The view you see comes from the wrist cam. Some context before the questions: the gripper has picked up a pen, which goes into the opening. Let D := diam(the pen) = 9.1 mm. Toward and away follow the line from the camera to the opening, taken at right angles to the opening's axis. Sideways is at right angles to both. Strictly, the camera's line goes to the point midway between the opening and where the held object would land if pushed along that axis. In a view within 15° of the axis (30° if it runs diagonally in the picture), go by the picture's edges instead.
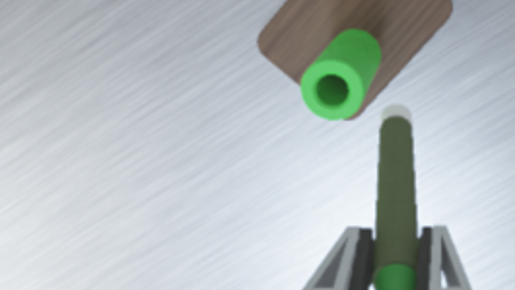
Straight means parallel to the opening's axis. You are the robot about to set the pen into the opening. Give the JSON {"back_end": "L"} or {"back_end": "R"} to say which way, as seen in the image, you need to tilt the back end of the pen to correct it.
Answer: {"back_end": "L"}

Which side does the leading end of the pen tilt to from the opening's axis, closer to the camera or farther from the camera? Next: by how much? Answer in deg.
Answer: closer, 4 deg
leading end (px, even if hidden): (396, 117)
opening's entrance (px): (332, 90)
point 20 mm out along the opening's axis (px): (318, 112)
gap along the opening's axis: 1.5 mm
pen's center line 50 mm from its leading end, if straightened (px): (376, 190)
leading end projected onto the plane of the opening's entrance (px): (396, 115)
